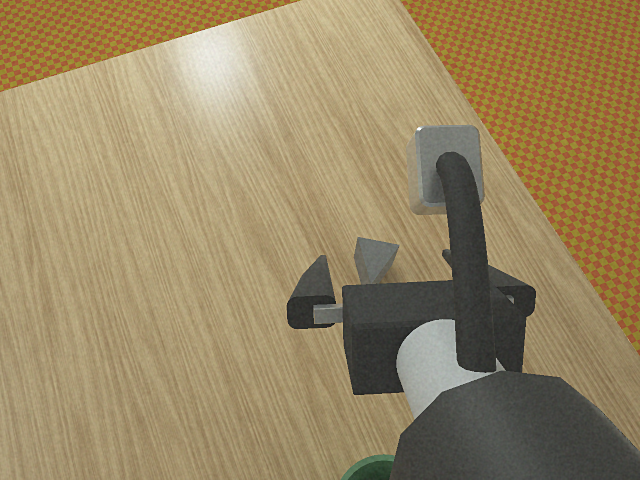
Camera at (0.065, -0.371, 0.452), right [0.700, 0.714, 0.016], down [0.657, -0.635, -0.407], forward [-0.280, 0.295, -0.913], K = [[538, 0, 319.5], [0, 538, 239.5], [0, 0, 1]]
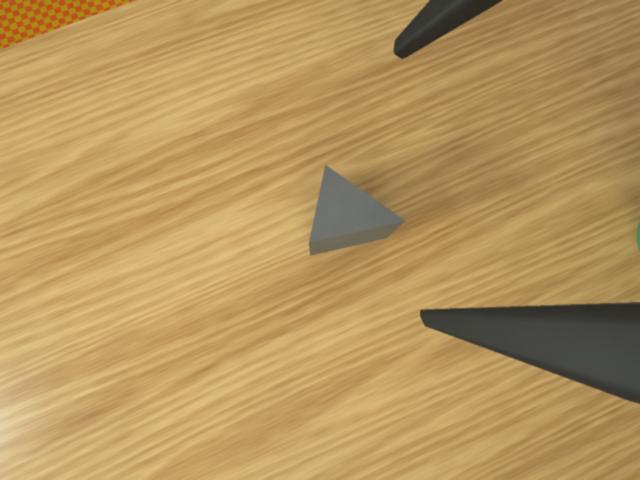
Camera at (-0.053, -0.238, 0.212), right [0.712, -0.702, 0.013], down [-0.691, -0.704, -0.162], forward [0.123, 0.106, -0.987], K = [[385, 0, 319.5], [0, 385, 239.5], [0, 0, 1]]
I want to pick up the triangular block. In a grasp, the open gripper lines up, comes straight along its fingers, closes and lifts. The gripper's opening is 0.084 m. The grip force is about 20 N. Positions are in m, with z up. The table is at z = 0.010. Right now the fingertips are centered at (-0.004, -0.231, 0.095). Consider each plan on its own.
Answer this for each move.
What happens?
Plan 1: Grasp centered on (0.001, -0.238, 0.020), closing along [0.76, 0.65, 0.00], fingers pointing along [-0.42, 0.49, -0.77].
It's held firmly, and lifts cleanly.
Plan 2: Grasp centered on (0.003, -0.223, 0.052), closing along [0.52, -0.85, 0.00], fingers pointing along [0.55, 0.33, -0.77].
It slips out of the fingers as they lift.
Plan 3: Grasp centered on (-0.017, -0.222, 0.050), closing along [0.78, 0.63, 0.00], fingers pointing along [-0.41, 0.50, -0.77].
It's held firmly, and lifts cleanly.
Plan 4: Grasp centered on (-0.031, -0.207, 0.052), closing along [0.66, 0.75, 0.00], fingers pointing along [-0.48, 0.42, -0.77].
It slips out of the fingers as they lift.
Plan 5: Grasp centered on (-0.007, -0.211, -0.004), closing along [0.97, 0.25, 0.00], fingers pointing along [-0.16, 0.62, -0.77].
A finger hits the table on the way in.
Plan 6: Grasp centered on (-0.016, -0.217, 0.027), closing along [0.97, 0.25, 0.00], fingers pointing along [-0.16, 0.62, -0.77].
It's held firmly, and lifts cleanly.
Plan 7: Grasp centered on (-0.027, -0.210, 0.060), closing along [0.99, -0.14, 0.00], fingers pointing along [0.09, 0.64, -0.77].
The fingers miss it, and close on air.
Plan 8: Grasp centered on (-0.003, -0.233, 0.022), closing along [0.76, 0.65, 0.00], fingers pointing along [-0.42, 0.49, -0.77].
It's held firmly, and lifts cleanly.
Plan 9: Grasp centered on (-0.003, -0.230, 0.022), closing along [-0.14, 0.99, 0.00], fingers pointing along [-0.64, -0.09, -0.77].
It slips out as the fingers close.
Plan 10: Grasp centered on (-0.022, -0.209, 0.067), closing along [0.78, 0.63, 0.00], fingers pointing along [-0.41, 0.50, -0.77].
The fingers miss it, and close on air.
